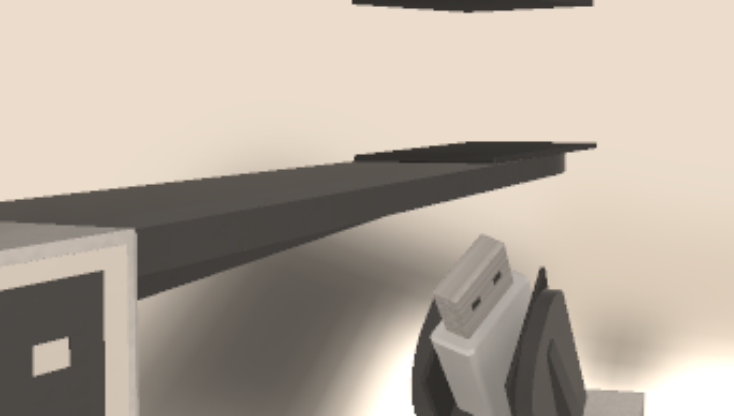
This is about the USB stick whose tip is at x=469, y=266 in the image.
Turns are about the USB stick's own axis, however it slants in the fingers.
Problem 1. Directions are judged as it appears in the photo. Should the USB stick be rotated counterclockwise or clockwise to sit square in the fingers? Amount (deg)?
counterclockwise, 20.2 degrees

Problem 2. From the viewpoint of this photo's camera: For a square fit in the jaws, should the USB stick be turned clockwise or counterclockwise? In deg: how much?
counterclockwise, 20.2 degrees

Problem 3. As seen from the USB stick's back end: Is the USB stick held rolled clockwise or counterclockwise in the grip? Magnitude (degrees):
counterclockwise, 20.2 degrees

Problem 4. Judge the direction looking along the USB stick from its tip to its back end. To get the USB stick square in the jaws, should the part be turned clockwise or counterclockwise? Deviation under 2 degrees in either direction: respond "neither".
counterclockwise
